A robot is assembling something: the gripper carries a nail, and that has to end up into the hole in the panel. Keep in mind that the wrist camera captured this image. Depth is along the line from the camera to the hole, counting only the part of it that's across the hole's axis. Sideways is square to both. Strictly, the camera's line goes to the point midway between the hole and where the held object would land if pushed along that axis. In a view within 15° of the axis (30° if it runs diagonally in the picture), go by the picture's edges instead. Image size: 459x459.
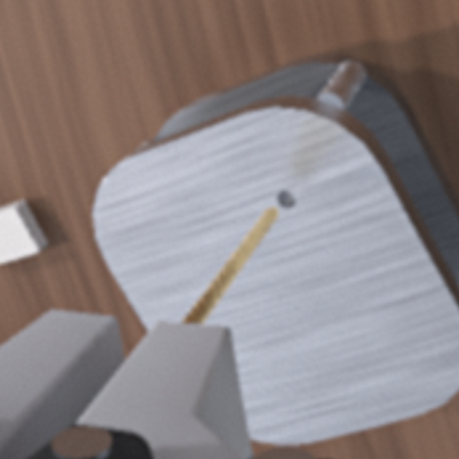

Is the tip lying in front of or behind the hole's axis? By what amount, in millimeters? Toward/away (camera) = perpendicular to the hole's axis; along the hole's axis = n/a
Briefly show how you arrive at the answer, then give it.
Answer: Tip at [276, 207], hole at [286, 199]
Gap along the axis ≈ 5.5 mm
Pushed straight in, it lands at [285, 193]
Its miss has a component of 5.0 px toward the viewer
Scale that way ≈ 5.09 px/mm
Offset = 5.0 / 5.09 = 1.0 mm
=> in front, 1.0 mm
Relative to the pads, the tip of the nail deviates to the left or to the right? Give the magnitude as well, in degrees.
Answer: 0°
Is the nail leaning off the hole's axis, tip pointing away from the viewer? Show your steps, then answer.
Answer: If it were straight, the nail would be seen about 31° from end-on
It's seen about 25° from end-on
Its rear end leans 31 - 25 = 6° toward the viewer, so its tip points away from the viewer
=> yes
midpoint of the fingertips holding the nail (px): [150, 393]
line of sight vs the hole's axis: 30°
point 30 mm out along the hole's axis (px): [229, 289]
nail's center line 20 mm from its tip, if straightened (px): [238, 266]
